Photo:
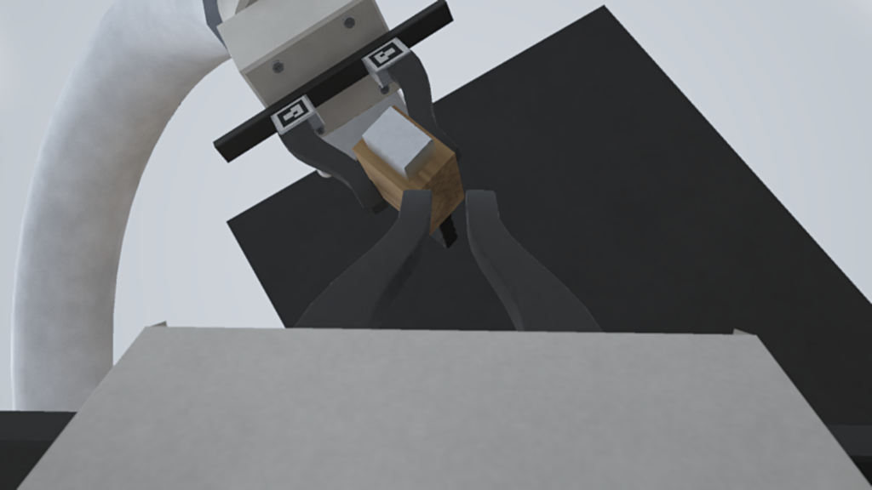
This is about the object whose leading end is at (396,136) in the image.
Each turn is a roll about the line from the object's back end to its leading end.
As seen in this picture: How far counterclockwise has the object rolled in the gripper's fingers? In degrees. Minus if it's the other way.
15
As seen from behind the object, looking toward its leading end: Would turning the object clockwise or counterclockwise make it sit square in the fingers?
counterclockwise
